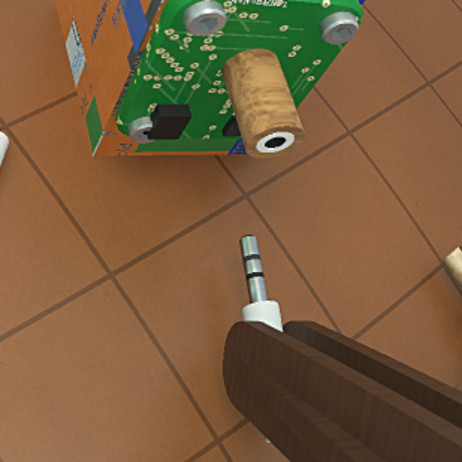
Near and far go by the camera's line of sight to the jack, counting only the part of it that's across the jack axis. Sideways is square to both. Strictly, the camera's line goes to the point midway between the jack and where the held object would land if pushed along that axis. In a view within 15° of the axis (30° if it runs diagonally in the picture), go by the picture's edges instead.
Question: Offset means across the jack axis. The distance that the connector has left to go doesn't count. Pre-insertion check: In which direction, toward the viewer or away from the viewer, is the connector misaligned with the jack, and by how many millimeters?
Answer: Away from the viewer, 25.0 mm

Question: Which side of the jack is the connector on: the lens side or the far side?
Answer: the far side

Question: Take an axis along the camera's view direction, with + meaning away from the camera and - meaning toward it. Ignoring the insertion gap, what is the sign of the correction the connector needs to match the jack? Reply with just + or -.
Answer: -

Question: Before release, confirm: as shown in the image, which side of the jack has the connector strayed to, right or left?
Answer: Left

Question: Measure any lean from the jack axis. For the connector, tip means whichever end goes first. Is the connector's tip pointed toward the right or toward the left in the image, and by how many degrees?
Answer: Toward the right, 3°

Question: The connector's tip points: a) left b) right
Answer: b

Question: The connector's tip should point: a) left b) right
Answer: a
